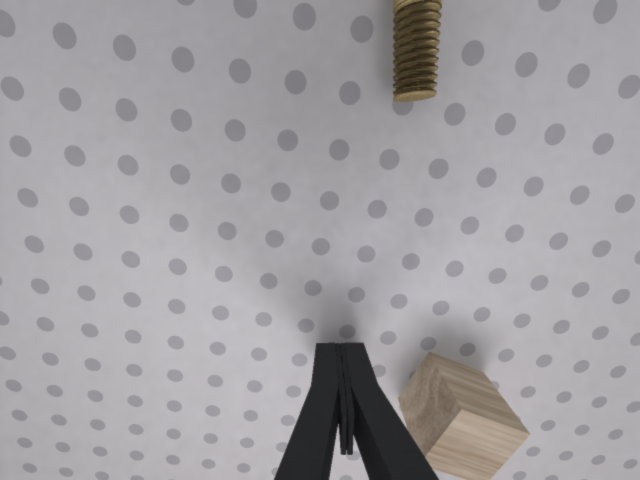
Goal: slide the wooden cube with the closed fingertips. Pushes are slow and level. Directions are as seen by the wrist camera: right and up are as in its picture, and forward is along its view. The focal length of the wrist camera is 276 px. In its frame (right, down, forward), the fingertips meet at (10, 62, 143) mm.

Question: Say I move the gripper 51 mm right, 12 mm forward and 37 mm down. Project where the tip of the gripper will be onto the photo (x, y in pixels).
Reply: (429, 416)

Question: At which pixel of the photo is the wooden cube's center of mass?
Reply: (454, 413)

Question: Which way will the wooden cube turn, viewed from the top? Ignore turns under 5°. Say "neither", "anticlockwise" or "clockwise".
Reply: anticlockwise
